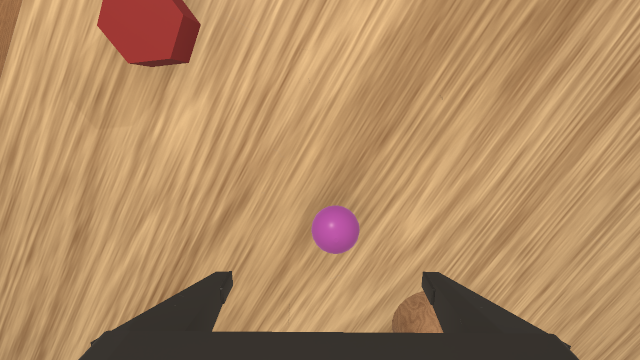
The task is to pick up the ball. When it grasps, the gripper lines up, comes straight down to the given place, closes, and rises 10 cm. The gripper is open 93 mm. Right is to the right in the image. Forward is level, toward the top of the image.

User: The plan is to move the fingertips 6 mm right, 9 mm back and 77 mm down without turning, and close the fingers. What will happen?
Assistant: It's held firmly, and lifts cleanly.
